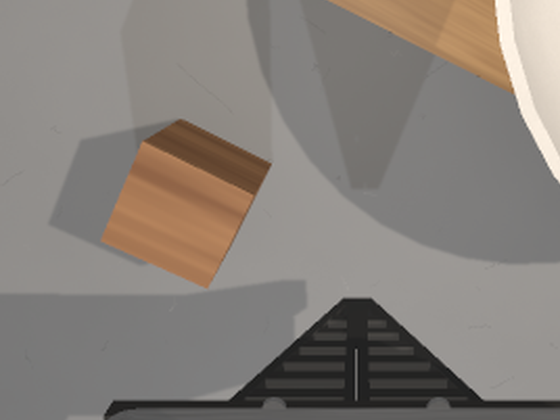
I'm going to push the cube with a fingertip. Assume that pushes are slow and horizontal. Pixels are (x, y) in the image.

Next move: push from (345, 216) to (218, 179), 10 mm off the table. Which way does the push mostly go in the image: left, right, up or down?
left

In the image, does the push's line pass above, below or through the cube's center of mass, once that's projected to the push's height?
Above it

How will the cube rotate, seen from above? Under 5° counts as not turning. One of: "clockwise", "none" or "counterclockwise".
counterclockwise
